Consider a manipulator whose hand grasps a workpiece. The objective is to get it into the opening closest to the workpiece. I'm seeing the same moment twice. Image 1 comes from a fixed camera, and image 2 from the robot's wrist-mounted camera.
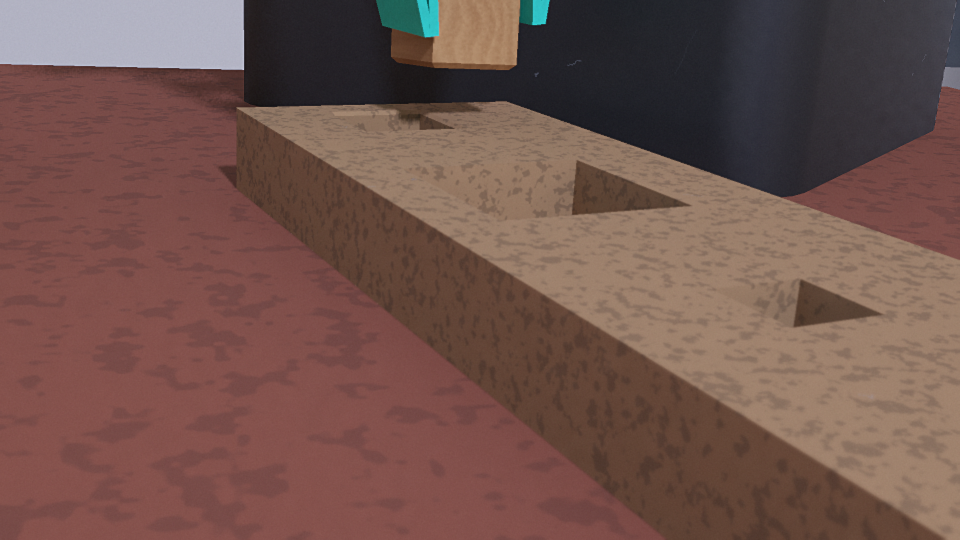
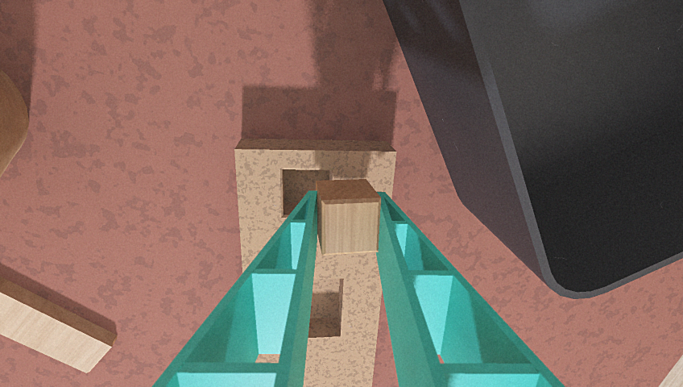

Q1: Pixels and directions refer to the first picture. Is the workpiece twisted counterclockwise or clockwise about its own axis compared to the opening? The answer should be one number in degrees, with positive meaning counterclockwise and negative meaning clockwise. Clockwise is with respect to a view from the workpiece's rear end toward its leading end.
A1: 1.5
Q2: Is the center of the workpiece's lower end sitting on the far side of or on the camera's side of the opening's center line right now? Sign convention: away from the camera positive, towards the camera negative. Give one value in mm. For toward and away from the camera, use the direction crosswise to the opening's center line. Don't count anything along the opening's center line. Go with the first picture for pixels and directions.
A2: 5
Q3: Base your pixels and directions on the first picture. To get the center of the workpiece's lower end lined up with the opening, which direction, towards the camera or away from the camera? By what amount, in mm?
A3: 5 mm towards
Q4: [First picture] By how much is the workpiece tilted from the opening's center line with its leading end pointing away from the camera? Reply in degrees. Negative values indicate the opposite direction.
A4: -5.0
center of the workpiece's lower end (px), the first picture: (452, 66)
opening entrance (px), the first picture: (395, 120)
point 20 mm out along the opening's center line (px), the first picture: (400, 7)
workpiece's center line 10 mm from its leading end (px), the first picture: (455, 10)
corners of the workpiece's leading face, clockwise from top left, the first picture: (397, 62), (468, 64), (508, 70), (434, 67)
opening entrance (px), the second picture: (307, 193)
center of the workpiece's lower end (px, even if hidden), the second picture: (340, 202)
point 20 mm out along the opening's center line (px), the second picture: (308, 217)
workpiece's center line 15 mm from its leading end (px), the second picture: (347, 219)
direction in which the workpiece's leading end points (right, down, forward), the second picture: [-0.16, -0.29, 0.94]
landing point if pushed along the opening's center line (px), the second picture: (337, 192)
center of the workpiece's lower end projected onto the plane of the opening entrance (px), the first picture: (449, 117)
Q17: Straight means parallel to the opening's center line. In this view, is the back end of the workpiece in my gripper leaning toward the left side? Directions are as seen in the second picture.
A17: No
